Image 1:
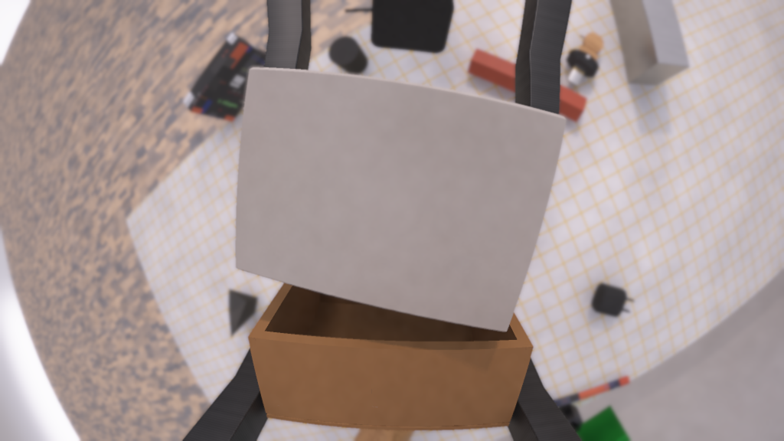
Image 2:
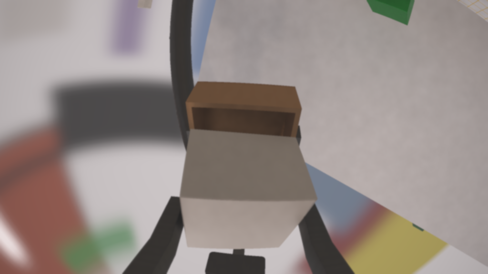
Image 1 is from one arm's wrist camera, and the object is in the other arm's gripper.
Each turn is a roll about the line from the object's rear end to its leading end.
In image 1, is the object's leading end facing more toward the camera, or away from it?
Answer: Away

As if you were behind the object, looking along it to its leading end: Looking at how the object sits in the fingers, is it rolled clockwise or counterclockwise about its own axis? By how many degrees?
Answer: 8° clockwise

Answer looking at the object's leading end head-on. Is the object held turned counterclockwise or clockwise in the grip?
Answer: Counterclockwise
